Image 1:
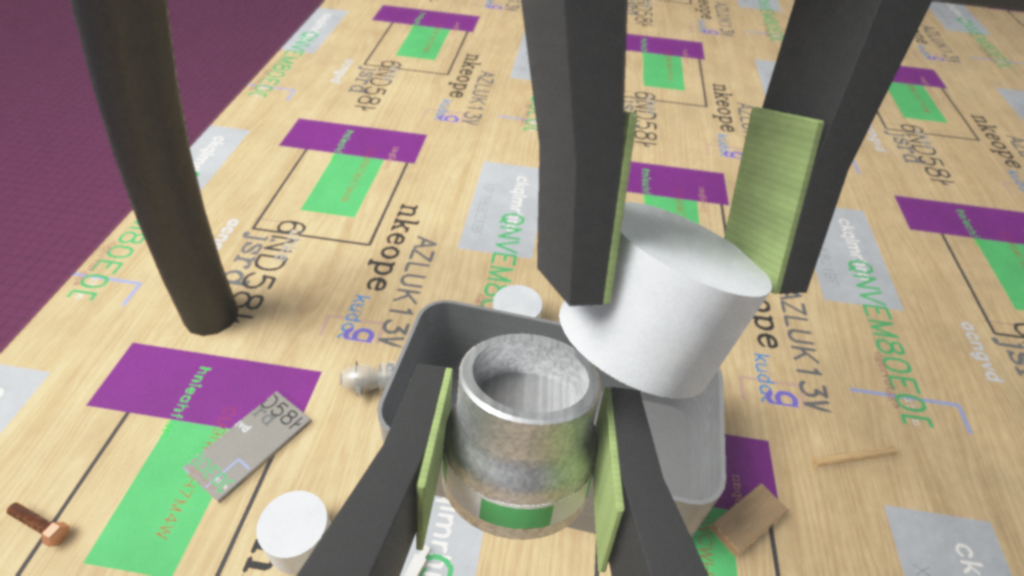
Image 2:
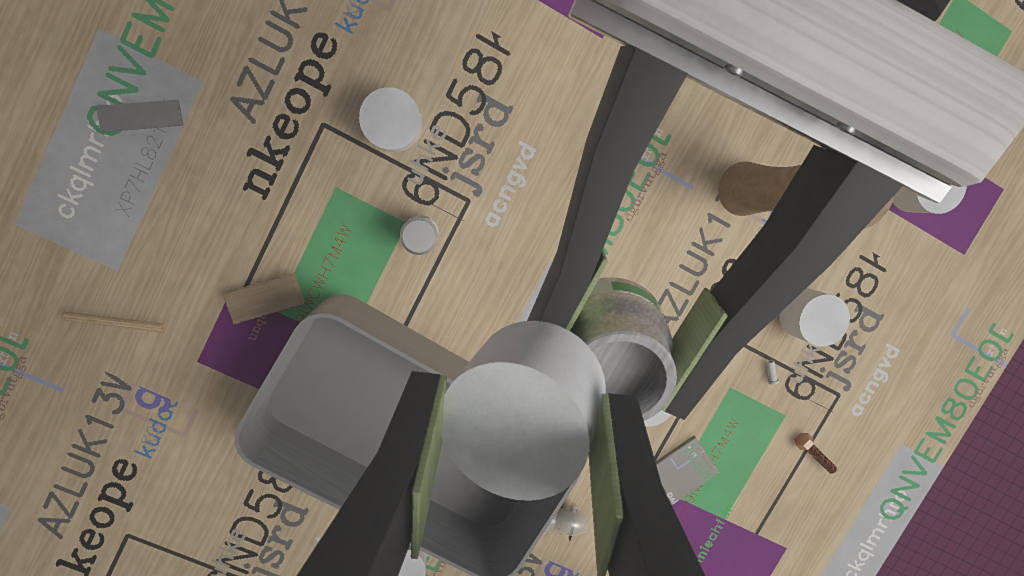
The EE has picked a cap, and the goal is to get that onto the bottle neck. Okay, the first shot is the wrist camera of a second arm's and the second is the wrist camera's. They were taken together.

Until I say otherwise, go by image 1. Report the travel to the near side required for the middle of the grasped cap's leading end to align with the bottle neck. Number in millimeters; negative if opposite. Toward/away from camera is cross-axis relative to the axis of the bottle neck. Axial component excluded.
10.8

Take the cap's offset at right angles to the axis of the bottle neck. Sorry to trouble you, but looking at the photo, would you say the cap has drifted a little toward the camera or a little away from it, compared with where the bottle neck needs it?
away

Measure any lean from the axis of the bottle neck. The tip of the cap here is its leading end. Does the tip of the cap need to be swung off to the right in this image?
Yes.

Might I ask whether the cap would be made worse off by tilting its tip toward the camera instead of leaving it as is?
Yes

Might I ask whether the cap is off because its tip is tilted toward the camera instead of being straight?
Yes
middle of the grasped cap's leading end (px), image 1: (633, 342)
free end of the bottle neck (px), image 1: (530, 372)
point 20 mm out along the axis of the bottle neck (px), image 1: (541, 302)
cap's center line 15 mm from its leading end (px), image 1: (661, 293)
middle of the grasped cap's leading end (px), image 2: (538, 382)
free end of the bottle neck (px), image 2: (620, 381)
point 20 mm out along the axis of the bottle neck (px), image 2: (628, 421)
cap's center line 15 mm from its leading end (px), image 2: (525, 407)
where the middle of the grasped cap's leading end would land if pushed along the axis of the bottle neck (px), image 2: (538, 369)
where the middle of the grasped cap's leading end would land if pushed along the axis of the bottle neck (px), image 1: (627, 366)
